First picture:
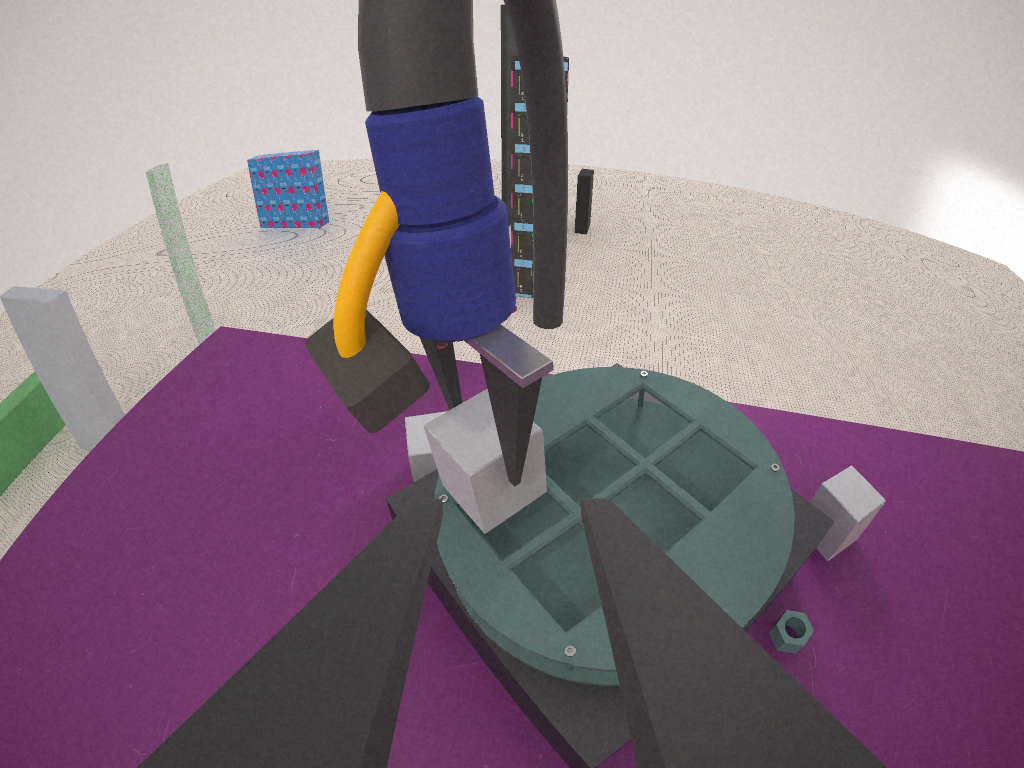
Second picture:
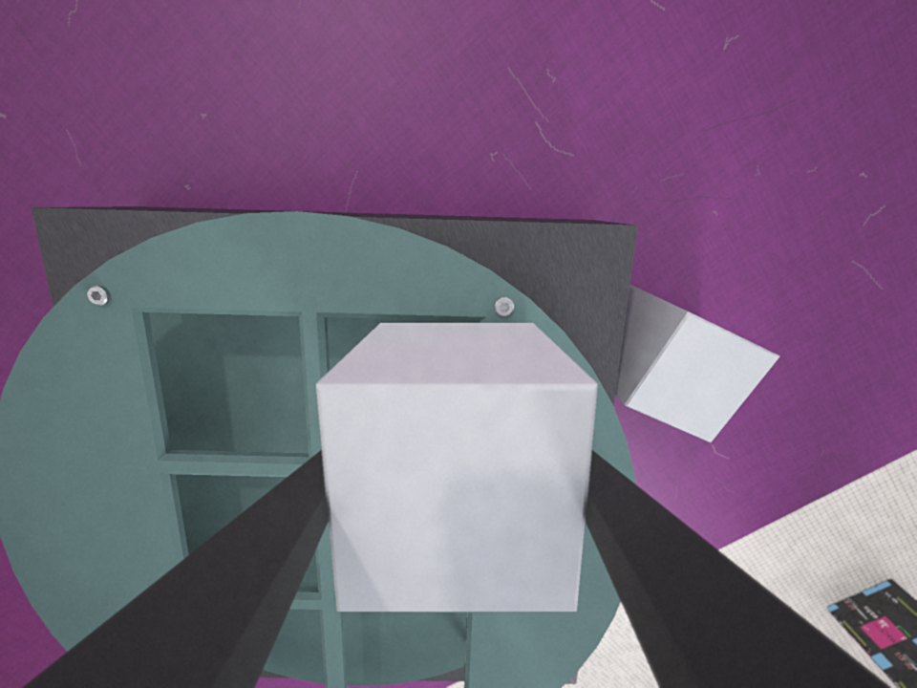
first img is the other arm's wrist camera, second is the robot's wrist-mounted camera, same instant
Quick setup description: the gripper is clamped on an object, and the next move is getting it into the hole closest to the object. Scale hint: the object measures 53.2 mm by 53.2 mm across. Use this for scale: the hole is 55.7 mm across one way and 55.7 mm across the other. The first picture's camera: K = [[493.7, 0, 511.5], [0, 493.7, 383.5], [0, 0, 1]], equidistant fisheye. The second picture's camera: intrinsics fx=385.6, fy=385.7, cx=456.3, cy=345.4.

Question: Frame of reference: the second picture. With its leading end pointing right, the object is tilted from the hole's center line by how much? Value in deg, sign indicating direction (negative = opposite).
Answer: 0
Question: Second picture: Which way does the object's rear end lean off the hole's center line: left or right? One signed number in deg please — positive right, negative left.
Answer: 0
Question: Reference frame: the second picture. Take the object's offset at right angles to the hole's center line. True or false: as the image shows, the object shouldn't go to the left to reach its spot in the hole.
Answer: False
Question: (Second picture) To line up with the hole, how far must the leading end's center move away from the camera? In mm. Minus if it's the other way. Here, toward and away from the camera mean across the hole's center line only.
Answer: +4.5
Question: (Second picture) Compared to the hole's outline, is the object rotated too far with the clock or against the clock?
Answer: against
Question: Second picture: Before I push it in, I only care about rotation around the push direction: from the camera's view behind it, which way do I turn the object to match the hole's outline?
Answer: Clockwise
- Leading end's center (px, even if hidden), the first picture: (493, 489)
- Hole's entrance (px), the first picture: (512, 507)
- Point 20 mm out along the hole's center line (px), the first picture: (509, 491)
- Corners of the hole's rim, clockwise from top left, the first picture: (456, 502), (520, 463), (569, 512), (502, 557)
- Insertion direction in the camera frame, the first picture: [0.09, 0.74, 0.67]
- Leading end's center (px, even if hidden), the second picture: (456, 394)
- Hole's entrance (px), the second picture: (401, 394)
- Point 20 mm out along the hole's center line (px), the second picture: (393, 417)
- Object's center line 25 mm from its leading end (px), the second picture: (456, 423)
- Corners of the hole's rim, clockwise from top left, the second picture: (322, 318), (480, 322), (474, 464), (330, 460)
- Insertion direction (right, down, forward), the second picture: [0.00, -0.24, 0.97]
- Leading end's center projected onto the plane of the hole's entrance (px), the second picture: (456, 393)
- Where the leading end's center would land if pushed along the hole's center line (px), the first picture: (494, 490)
